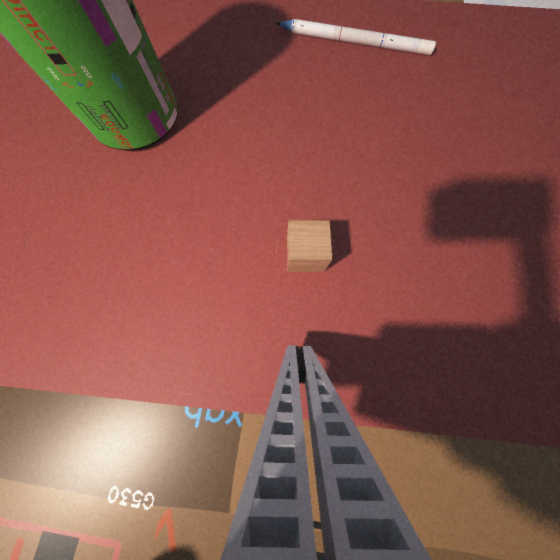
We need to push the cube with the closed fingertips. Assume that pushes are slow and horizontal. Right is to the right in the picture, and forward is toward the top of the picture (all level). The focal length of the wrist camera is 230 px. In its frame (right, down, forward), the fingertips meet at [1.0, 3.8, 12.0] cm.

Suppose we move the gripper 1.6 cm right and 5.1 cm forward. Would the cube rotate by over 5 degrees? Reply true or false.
true

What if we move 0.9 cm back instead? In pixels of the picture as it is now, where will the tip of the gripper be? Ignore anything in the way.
[299, 369]
